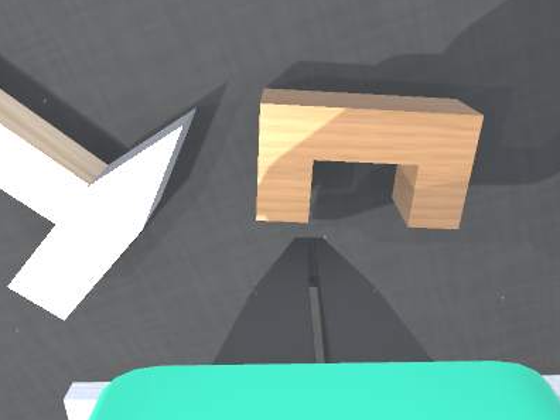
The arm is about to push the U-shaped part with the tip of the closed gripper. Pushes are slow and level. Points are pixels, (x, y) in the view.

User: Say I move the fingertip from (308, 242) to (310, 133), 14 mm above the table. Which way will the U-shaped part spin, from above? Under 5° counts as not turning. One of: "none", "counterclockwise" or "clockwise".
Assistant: clockwise
